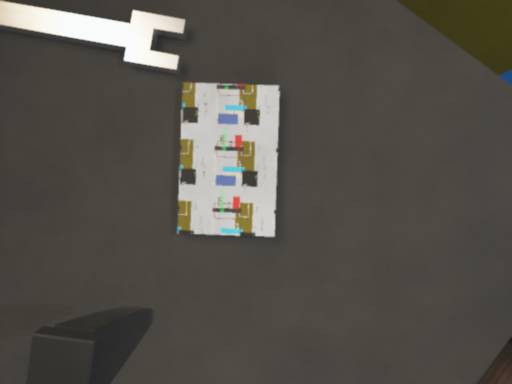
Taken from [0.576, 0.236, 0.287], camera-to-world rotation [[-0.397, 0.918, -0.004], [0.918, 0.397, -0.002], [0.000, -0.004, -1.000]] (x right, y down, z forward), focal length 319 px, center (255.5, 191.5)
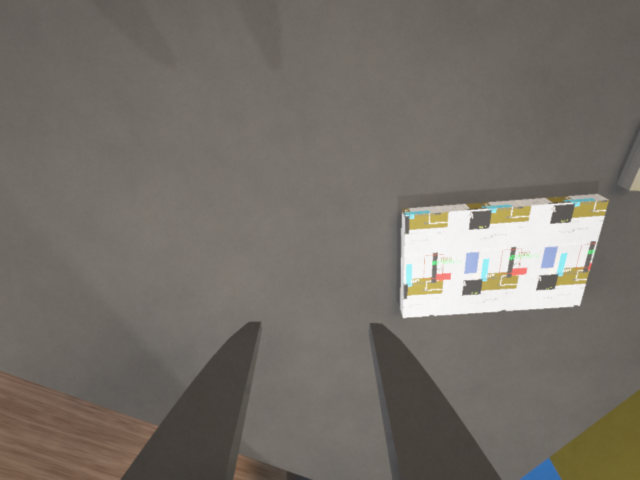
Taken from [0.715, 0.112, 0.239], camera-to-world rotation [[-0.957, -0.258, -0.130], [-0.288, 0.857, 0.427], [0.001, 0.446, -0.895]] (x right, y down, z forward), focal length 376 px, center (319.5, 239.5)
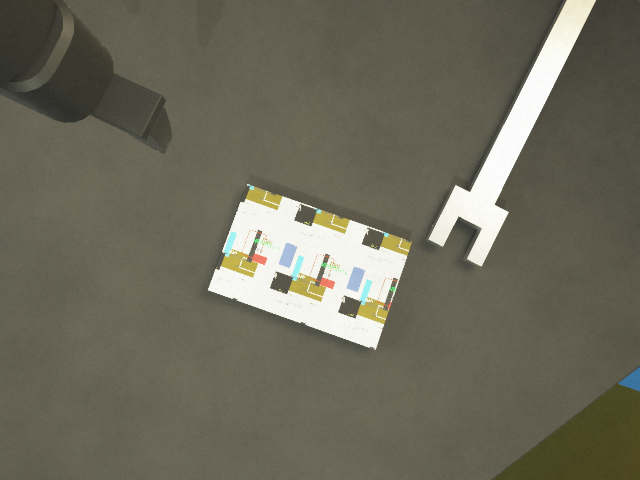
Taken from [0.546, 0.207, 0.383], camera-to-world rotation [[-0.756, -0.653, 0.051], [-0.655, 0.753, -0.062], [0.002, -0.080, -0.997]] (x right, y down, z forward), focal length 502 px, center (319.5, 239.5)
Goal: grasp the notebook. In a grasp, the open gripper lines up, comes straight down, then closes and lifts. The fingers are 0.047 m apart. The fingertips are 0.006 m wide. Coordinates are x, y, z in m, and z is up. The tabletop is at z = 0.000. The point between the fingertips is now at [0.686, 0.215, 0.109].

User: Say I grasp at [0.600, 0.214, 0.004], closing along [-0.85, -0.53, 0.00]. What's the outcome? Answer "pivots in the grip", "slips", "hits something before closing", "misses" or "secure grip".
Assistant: hits something before closing
